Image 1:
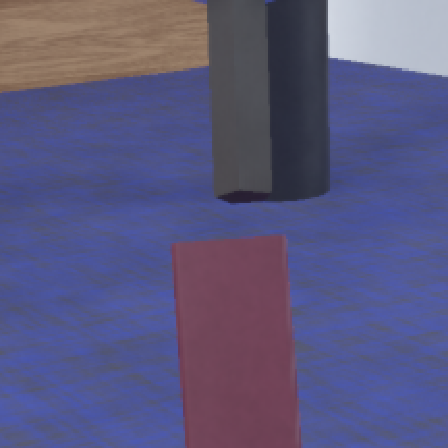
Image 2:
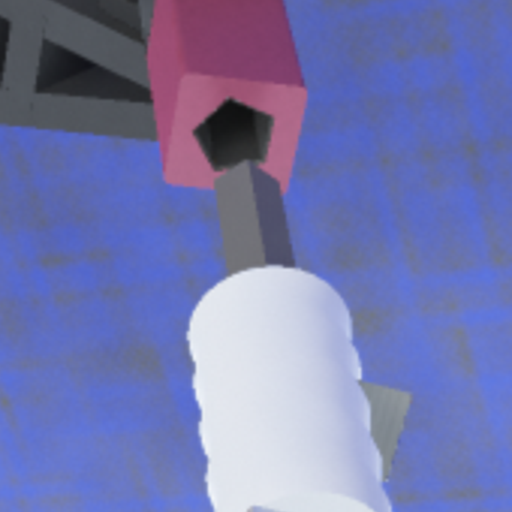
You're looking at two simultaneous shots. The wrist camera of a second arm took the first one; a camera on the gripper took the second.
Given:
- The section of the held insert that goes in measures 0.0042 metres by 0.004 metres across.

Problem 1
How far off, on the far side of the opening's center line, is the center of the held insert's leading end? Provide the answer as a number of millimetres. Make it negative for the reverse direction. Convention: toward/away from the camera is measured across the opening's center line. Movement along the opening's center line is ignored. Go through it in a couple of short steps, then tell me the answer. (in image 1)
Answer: Image 1: tip at (244, 197), opening at (227, 251)
Image 2: tip at (245, 188), opening at (235, 136)
Let g be the gap along the axis, d the offset away from image 1's camera, and s the offset to the right in image 1
s ≈ 1.4 mm
In image 1 it looks 3.7 mm out along the axis: 0.98 g - 0.21 d = 3.7
In image 2 it looks 0.0 mm across the axis (right is positive): 0.93 d - 0.38 s = 0.0
Solving: g = 3.9 mm, d = 0.6 mm
=> 0.6
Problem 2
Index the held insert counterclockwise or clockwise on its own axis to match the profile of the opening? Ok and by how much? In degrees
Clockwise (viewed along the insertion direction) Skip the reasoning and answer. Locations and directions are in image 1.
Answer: 11° counterclockwise
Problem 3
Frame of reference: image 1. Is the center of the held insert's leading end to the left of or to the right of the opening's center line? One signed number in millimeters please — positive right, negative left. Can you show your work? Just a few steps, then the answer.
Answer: Tip at (244, 197), opening at (227, 251)
Gap along the axis ≈ 3.9 mm
Pushed straight in, it lands at (248, 251)
Its miss has a component of 20.0 px right
Scale that way ≈ 14.26 px/mm
Offset = 20.0 / 14.26 = 1.4 mm
=> 1.4
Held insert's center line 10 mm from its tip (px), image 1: (239, 55)
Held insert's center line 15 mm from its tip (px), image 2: (269, 330)
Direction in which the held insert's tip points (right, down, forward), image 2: [-0.11, -0.71, 0.70]
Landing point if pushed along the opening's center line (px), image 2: (239, 157)
